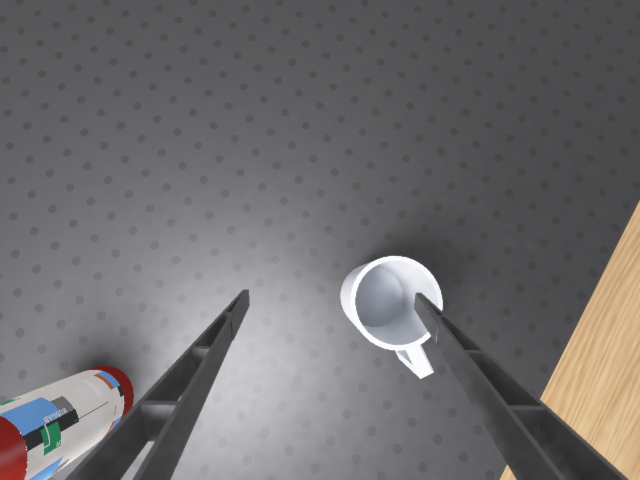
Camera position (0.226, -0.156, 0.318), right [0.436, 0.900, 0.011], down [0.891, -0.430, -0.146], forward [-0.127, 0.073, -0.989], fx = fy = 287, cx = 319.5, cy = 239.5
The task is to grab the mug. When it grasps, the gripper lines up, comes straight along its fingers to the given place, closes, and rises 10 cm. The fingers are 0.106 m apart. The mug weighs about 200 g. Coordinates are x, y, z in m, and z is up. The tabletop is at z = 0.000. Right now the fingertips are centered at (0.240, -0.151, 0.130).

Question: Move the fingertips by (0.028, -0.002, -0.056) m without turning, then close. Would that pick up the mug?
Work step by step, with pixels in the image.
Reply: Open fingertips: (277, 326) and (405, 328)
Their height above the table: 0.074 m
Way in: a finger hits the mug at (414, 346).
Answer: No

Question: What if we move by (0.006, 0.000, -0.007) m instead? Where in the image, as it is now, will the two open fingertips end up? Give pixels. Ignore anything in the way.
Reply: (255, 304) and (414, 307)

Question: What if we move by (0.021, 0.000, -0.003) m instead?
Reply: (263, 326) and (427, 329)
